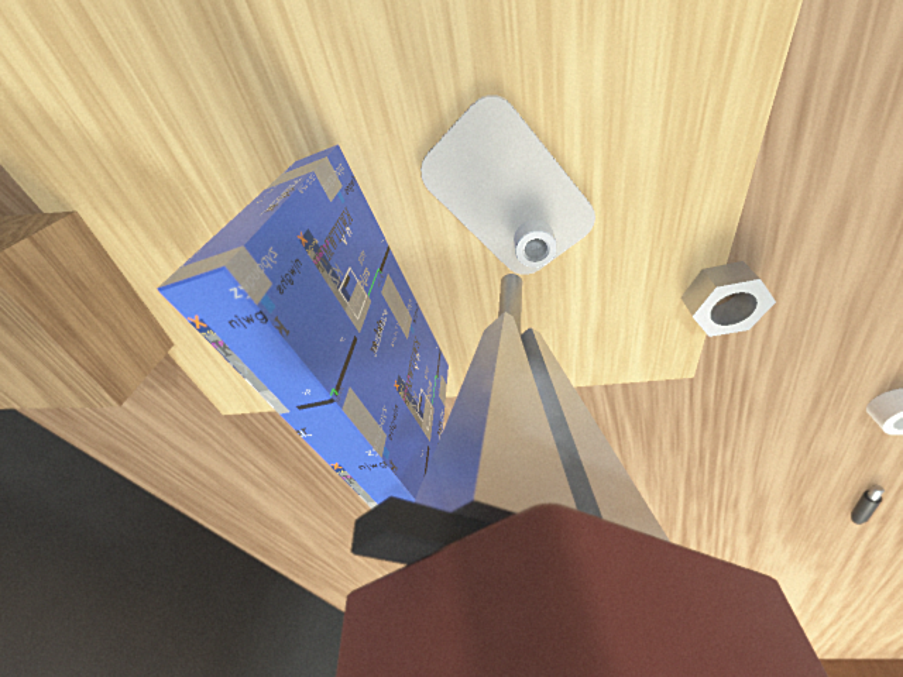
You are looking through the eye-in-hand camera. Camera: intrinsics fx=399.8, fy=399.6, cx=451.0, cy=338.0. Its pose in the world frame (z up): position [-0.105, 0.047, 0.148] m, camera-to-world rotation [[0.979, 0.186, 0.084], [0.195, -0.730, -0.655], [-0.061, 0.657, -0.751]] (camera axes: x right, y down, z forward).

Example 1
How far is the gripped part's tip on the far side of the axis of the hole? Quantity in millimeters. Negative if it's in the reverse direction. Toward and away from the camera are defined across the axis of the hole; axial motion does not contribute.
7.6
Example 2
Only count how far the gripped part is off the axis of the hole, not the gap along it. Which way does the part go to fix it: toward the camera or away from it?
Toward the camera, 7.6 mm.
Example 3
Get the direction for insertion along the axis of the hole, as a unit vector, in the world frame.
[0.00, 0.00, -1.00]
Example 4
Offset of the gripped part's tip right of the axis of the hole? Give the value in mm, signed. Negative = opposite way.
-10.6
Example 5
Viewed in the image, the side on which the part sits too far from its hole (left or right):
Left
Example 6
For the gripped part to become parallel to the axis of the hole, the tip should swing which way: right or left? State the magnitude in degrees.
6.0 degrees left
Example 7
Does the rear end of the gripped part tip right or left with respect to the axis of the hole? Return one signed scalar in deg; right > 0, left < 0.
-6.0
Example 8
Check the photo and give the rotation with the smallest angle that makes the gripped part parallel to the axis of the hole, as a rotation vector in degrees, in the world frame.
[-9, 2, 0]
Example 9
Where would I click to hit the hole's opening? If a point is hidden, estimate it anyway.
[536, 250]
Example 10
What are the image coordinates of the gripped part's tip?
[511, 282]
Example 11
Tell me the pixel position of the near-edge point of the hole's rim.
[534, 239]
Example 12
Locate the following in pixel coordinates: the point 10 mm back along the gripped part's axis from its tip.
[510, 300]
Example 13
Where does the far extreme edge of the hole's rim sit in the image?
[537, 259]
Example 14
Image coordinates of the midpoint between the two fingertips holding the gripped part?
[511, 329]
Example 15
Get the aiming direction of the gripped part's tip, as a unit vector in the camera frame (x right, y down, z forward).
[0.13, -0.76, 0.64]
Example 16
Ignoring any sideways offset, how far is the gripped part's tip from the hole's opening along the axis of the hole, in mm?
7.0 mm
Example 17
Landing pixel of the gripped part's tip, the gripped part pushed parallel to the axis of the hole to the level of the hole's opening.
[510, 272]
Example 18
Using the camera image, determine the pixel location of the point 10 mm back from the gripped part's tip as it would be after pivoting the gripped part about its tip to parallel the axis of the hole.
[512, 297]
